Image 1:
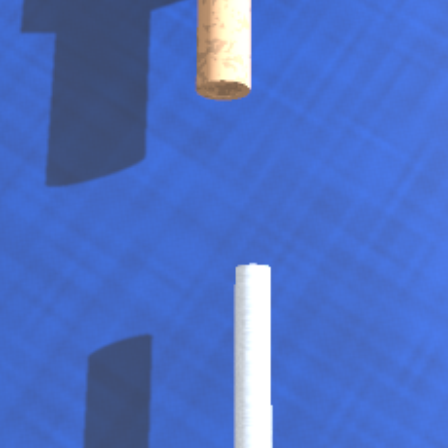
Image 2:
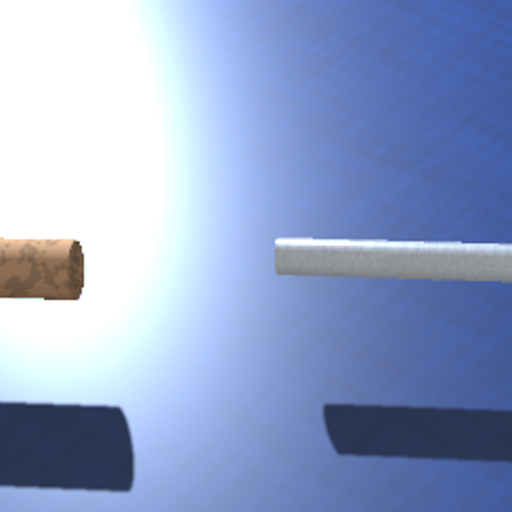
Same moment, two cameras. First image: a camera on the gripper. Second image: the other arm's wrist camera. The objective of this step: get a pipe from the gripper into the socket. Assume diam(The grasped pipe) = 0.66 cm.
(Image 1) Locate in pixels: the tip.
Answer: (252, 268)

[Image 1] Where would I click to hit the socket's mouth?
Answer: (223, 90)

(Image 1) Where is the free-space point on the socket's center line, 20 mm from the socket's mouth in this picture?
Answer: (222, 187)

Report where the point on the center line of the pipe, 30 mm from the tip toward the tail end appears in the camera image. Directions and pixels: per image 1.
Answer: (252, 435)

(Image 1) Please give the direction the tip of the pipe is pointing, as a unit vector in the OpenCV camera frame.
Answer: [0.00, -0.94, 0.35]

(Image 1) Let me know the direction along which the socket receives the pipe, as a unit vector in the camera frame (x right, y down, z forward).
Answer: [0.00, -0.94, 0.35]

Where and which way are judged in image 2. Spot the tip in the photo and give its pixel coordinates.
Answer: (277, 256)

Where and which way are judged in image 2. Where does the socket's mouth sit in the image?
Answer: (76, 270)

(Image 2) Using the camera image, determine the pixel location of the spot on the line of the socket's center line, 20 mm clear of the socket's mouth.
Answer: (186, 273)

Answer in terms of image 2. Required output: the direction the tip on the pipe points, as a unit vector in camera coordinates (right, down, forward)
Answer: [-0.99, -0.05, 0.10]

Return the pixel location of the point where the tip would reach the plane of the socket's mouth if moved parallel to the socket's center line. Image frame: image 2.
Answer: (84, 250)

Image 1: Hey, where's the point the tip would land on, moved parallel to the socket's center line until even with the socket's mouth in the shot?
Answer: (252, 91)

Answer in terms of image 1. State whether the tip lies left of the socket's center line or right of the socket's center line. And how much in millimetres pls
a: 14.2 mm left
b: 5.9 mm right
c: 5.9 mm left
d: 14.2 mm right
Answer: b
